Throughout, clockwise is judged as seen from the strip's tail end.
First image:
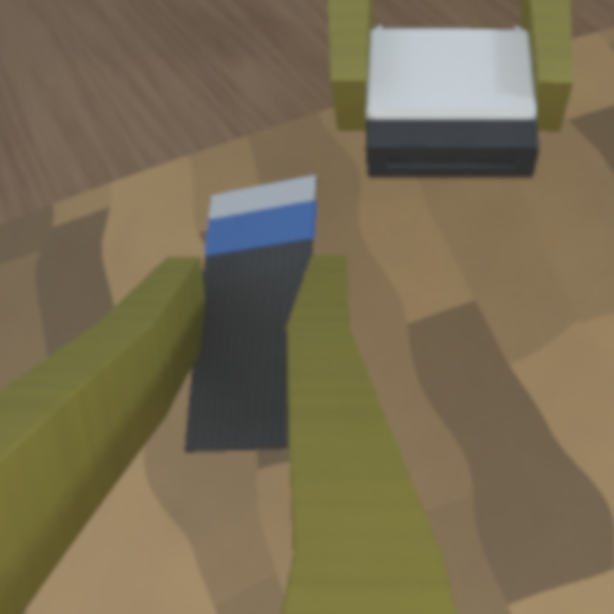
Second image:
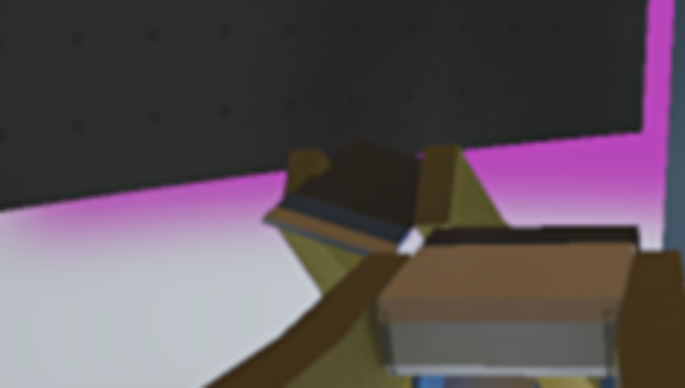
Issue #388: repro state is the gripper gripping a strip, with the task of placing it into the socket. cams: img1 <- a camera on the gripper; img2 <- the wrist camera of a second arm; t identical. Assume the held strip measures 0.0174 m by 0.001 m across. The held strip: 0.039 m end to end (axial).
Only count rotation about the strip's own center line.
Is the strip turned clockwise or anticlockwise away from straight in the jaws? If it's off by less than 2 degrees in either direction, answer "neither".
Anticlockwise

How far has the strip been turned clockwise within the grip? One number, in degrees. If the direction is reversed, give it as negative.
-19
